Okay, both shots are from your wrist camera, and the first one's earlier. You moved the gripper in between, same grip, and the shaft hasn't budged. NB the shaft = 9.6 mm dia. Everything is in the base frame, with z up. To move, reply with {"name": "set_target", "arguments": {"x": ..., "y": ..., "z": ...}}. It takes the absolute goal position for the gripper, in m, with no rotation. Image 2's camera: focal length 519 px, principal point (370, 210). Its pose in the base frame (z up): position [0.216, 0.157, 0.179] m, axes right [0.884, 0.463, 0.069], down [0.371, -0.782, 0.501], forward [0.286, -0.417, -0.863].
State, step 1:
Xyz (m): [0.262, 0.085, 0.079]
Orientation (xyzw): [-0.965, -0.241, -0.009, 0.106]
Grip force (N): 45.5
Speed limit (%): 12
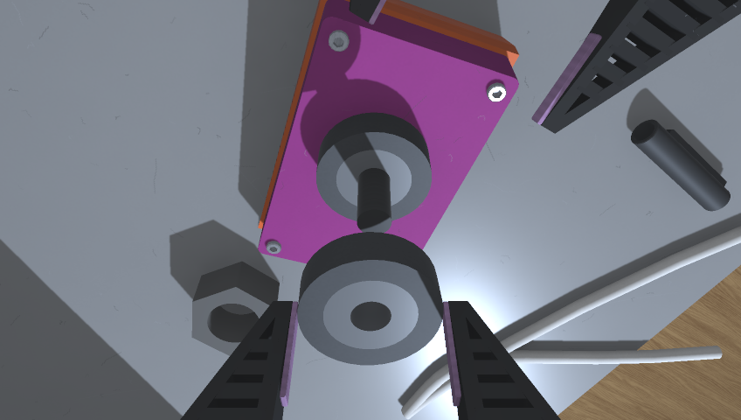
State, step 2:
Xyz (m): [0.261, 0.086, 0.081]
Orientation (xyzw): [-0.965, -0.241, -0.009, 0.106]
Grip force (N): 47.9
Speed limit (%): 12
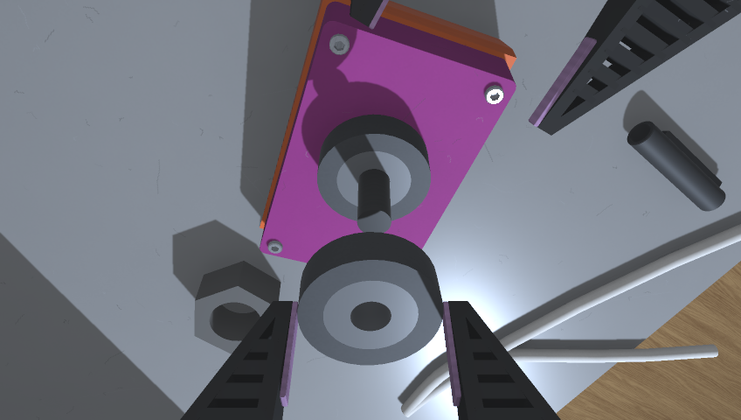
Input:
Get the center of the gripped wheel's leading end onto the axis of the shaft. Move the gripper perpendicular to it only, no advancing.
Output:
{"name": "set_target", "arguments": {"x": 0.261, "y": 0.090, "z": 0.082}}
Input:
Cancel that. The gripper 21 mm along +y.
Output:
{"name": "set_target", "arguments": {"x": 0.261, "y": 0.107, "z": 0.081}}
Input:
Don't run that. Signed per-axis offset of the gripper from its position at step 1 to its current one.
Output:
[-0.001, 0.001, 0.002]
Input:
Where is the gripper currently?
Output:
[0.261, 0.086, 0.081]
